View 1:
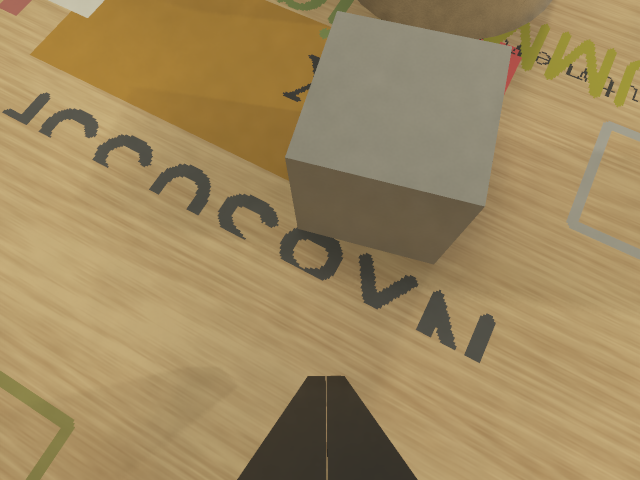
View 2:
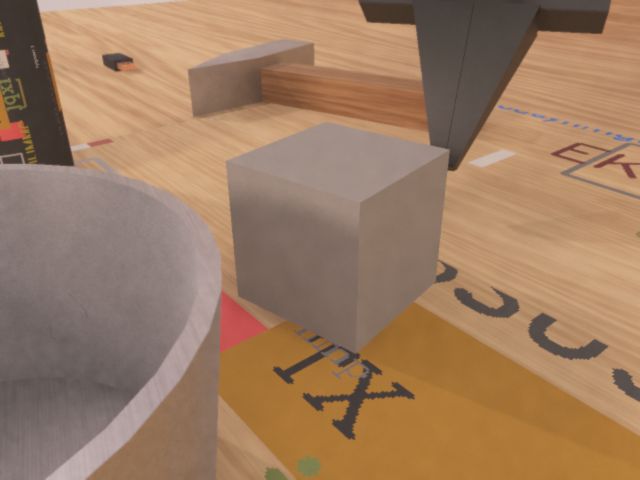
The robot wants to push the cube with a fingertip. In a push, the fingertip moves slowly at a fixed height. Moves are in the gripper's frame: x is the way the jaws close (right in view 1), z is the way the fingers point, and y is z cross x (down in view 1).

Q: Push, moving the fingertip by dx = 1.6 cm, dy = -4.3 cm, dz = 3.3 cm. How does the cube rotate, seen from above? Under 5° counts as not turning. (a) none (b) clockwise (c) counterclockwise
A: a

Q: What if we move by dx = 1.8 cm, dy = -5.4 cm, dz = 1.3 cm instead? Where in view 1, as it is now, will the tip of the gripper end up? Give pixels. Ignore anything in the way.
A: (395, 168)
